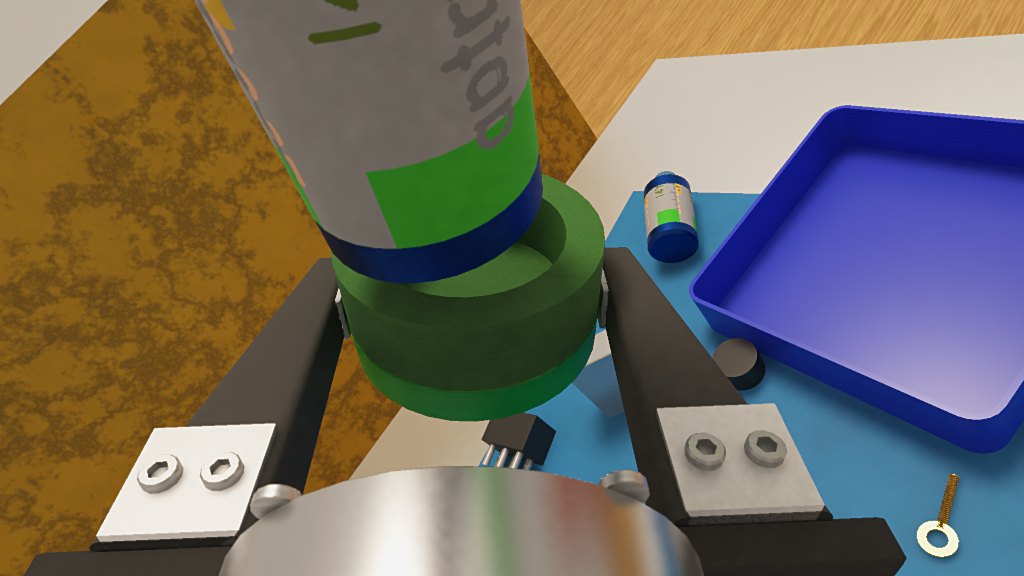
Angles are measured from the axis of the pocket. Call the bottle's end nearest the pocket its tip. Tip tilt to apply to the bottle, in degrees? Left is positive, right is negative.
+7.8°
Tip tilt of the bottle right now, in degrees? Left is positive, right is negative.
-7.8°
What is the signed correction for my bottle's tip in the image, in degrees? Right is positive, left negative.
-7.8°
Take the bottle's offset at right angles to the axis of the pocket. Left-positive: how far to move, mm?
-5.2 mm
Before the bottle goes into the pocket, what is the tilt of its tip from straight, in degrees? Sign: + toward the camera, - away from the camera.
-8.6°
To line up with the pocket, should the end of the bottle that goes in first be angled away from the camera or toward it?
toward
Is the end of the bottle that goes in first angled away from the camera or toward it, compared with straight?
away
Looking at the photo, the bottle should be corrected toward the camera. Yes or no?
No
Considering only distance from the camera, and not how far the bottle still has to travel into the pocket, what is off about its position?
It is too close to the camera
